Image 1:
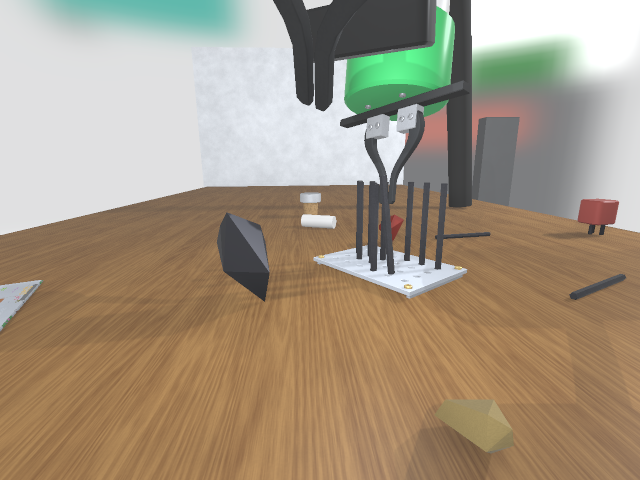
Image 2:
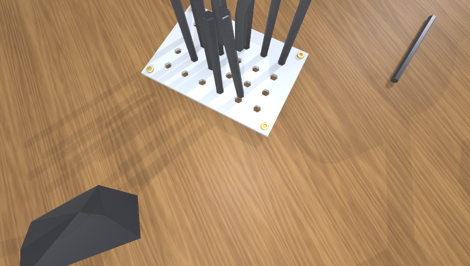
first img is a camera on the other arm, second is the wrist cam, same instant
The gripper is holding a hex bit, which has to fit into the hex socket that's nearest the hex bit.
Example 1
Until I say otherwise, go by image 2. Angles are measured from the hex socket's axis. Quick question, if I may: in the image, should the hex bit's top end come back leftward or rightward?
It should come back 7° rightward.
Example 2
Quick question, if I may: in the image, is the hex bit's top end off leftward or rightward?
It is off 7° leftward.
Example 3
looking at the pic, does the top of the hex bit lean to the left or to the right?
left
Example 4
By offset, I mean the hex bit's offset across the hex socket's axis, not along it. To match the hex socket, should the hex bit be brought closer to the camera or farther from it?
Closer
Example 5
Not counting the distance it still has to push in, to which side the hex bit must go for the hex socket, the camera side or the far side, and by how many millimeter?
To the camera side, 3 mm.
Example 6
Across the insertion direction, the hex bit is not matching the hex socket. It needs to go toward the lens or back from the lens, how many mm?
Toward the lens, 3 mm.
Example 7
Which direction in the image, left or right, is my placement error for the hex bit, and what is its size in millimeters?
Right, 2 mm
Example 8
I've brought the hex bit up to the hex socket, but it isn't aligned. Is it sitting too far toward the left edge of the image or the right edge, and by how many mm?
The right edge, 2 mm
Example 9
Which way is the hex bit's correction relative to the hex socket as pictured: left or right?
Left
